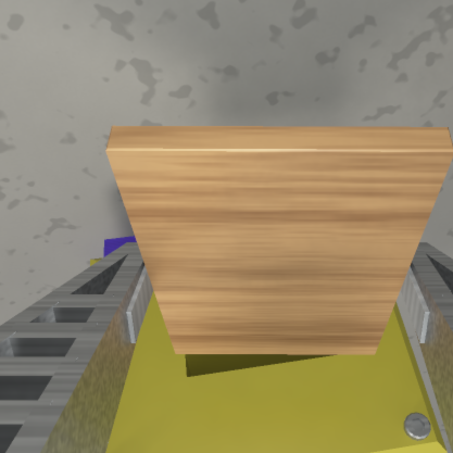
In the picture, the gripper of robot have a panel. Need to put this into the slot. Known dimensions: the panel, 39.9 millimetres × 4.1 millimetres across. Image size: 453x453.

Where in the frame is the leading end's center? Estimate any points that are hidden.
(275,345)
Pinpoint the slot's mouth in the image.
(275,352)
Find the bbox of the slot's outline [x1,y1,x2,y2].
[185, 328, 364, 377]
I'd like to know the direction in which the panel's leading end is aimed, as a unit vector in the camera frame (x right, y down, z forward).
[0.00, 0.59, 0.81]
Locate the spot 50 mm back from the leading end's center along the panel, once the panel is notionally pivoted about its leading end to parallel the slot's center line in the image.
(278,177)
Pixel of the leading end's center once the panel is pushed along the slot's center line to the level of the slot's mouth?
(274,378)
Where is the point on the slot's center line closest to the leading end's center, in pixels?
(275,317)
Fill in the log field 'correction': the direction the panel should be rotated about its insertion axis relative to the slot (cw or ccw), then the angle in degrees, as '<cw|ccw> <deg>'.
ccw 9
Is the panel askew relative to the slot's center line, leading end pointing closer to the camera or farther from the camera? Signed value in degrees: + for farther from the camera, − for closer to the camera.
2
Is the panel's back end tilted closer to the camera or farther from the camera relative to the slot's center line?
Closer
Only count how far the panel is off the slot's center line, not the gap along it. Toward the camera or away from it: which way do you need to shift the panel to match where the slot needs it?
Away
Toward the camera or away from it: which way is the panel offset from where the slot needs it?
Toward
